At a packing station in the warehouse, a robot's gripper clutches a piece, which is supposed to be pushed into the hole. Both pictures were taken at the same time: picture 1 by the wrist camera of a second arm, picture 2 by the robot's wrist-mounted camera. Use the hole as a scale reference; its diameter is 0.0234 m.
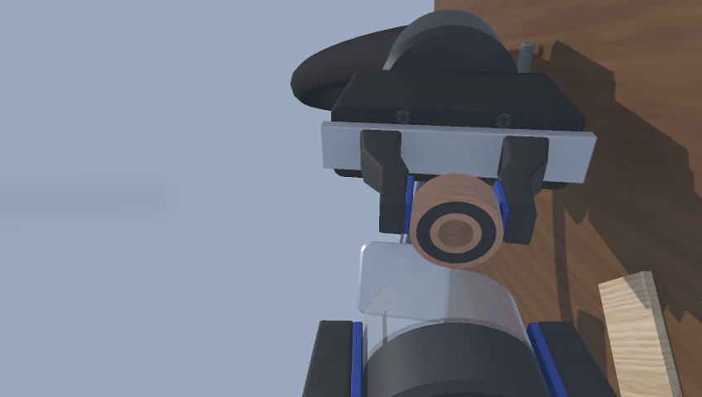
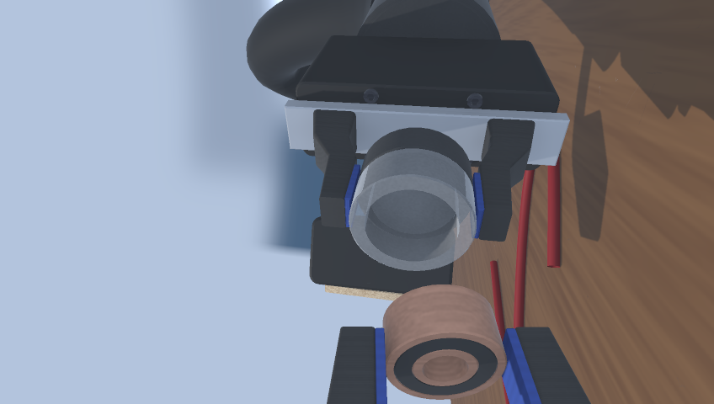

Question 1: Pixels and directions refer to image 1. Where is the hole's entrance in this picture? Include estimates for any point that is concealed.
(438, 322)

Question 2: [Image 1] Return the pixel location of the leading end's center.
(455, 233)

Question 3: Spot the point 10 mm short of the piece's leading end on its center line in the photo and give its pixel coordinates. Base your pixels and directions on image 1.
(454, 211)

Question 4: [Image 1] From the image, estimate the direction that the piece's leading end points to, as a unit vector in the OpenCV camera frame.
[-0.17, 0.55, -0.82]

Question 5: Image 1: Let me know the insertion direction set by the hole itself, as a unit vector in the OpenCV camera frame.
[-0.03, 0.57, -0.82]

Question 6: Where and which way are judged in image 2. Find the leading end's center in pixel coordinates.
(437, 321)

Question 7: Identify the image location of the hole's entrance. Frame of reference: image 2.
(411, 227)

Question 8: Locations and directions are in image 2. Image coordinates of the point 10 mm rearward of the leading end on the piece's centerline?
(444, 365)

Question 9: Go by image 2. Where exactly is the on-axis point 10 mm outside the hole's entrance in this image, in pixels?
(408, 256)

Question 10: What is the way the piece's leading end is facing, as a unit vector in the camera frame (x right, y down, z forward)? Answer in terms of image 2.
[0.01, -0.61, 0.79]

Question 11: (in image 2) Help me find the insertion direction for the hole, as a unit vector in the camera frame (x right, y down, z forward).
[0.15, -0.62, 0.77]

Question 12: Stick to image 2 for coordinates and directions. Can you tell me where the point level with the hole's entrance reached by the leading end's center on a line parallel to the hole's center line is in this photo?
(438, 242)

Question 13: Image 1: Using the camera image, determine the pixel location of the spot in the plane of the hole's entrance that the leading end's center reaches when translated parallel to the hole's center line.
(476, 309)

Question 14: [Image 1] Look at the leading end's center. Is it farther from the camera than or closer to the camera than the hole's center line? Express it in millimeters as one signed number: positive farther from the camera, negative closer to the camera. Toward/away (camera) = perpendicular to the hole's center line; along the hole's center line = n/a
-2.2

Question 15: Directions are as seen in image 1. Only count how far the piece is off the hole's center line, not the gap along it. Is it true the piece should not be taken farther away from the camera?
No

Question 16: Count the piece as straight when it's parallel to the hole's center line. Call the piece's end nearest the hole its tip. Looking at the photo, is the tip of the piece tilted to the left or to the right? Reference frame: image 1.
To the left.

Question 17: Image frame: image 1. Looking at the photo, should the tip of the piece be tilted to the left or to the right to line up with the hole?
To the right.

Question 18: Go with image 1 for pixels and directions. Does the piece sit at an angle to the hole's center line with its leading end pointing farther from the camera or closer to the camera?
Closer

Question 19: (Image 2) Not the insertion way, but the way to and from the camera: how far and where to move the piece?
4.3 mm closer to the camera

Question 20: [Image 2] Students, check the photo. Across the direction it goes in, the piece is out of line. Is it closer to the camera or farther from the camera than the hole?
Farther
